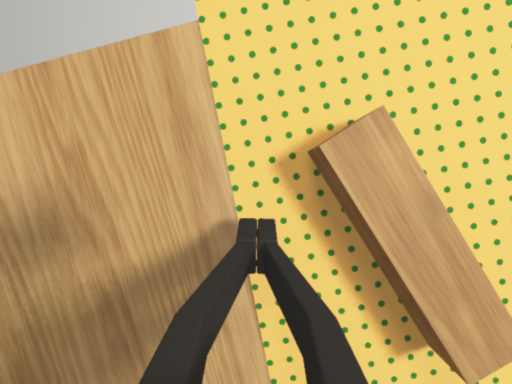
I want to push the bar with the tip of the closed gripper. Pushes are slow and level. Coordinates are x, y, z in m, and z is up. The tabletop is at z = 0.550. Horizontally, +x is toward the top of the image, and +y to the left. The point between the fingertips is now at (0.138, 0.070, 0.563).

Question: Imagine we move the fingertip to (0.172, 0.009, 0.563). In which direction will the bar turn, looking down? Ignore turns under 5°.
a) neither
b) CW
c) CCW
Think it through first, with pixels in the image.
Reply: The push goes from (256, 233) to (367, 172).
In the image, it goes mostly right.
The center of mass is at (409, 242).
The push's line passes above the center of mass.
Pushing right, above the center of mass, turns it clockwise.
Answer: b
